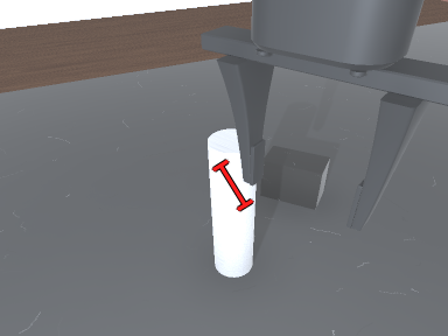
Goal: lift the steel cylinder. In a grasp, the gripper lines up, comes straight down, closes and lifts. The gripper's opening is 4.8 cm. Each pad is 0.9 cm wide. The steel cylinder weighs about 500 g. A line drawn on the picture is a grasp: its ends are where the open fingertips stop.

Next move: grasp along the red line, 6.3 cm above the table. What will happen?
A finger hits the steel cylinder on the way in.
